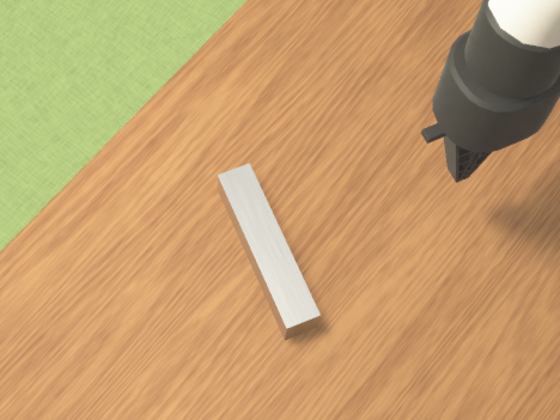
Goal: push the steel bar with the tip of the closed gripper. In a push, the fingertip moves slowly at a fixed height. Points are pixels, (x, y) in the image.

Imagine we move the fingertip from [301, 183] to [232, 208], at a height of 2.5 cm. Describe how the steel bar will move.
It slides, and turns counterclockwise by about 25° (seen from above).
